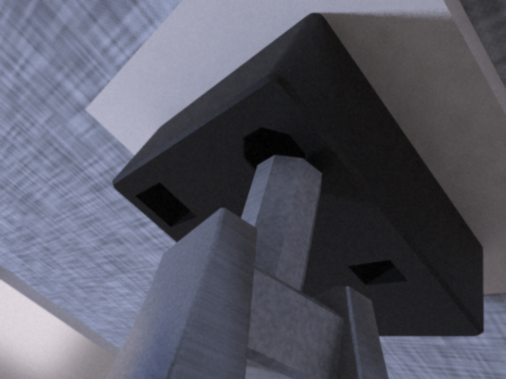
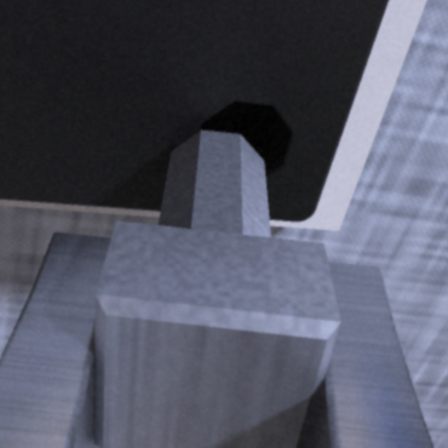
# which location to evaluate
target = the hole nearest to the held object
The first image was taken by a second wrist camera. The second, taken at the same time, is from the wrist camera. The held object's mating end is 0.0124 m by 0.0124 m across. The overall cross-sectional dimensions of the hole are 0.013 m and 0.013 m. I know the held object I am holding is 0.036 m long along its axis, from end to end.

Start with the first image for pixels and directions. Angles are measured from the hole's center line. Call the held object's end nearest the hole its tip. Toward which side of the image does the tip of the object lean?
Left
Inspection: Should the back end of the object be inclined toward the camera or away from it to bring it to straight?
The back end should be inclined 4.7° toward the camera.
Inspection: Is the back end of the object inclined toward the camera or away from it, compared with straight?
The back end is inclined 4.7° away from the camera.
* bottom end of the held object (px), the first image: [289, 177]
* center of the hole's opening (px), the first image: [273, 156]
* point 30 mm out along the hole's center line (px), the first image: [207, 280]
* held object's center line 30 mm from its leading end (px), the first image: [251, 330]
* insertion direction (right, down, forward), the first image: [0.37, -0.69, 0.62]
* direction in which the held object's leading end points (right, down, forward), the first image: [0.25, -0.79, 0.56]
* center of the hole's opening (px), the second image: [243, 146]
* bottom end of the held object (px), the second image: [215, 172]
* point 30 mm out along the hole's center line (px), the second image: [302, 303]
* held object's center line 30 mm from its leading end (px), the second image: [207, 343]
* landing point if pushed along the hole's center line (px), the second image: [212, 159]
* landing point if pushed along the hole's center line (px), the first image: [294, 166]
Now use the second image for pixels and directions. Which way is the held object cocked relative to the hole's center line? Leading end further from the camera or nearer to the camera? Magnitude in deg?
further, 4.2°
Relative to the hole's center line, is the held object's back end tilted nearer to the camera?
yes
